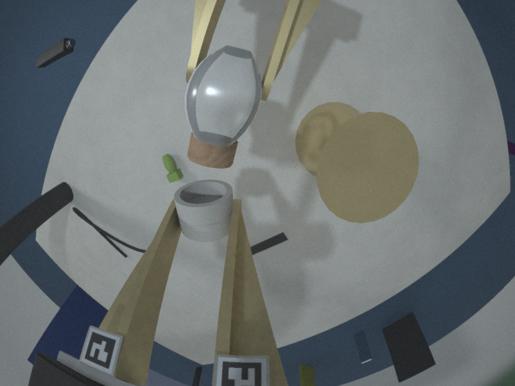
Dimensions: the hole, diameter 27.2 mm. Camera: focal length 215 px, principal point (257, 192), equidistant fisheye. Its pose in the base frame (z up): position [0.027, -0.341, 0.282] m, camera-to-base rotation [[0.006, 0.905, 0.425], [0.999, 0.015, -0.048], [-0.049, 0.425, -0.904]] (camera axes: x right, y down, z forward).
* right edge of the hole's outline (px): (226, 188)
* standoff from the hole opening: 18 mm
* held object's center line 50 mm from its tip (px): (232, 67)
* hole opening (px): (203, 191)

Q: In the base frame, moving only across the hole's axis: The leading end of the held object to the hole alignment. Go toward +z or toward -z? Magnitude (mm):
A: +z, 1 mm

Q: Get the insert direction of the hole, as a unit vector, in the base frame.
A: [1.00, 0.00, -0.04]
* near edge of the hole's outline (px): (204, 203)
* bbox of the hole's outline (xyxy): [179, 181, 226, 203]
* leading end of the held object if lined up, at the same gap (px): (199, 161)

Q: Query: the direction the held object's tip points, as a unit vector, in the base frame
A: [0.96, -0.27, 0.06]
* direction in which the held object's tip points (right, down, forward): [-0.26, 0.89, 0.37]
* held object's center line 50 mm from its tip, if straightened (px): (203, 64)

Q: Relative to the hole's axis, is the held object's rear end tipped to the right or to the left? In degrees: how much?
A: right, 17°
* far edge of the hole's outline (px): (202, 182)
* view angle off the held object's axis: 74°

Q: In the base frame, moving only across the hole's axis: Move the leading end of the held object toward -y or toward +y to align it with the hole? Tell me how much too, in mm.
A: -y, 6 mm
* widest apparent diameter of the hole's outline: 47 px
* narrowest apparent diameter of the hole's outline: 21 px
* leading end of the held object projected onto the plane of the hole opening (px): (213, 191)
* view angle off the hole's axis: 64°
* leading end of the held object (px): (209, 160)
